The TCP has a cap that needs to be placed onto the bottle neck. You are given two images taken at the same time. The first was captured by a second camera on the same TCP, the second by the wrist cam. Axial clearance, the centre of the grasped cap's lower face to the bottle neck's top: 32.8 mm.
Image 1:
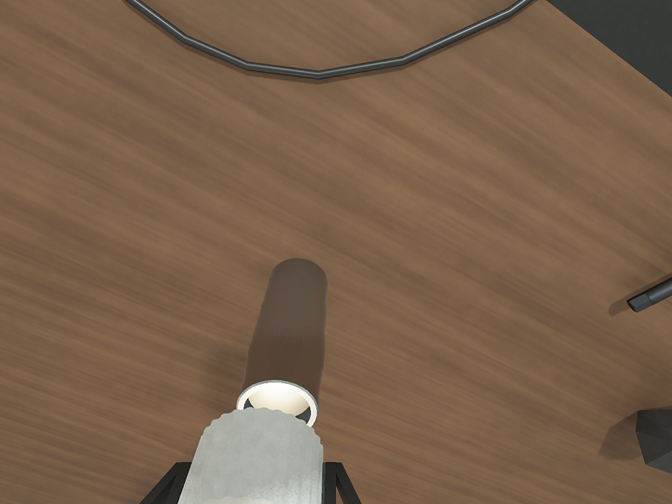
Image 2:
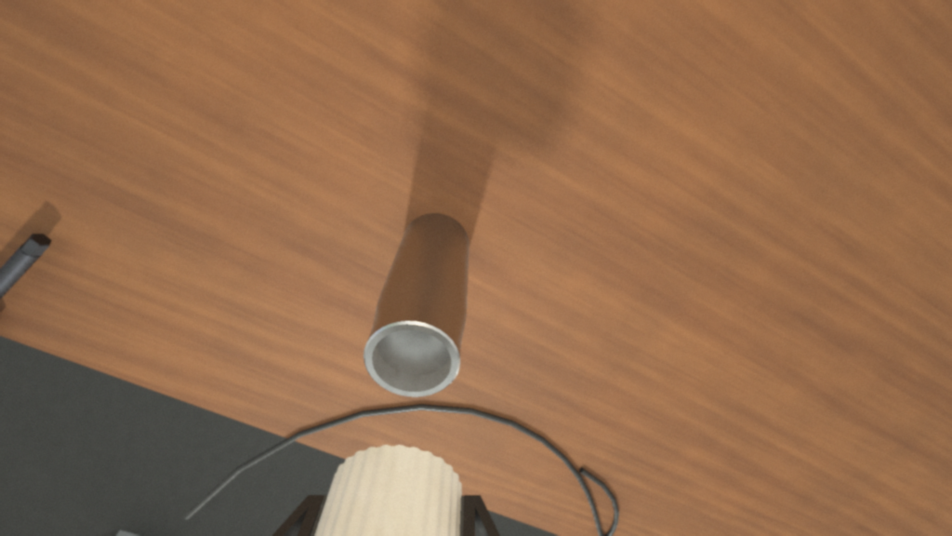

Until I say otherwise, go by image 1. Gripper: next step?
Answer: Shift the cap 2.9 mm right and 20.3 mm to the far side. Then slide it straight on.
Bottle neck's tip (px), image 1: (277, 412)
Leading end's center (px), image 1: (262, 451)
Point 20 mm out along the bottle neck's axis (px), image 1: (269, 457)
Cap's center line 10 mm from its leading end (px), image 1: (256, 482)
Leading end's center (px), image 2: (398, 488)
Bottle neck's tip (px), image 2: (411, 362)
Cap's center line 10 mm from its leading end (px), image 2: (392, 522)
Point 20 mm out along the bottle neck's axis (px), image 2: (402, 406)
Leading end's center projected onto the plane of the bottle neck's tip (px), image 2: (412, 405)
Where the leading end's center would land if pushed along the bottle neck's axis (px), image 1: (276, 373)
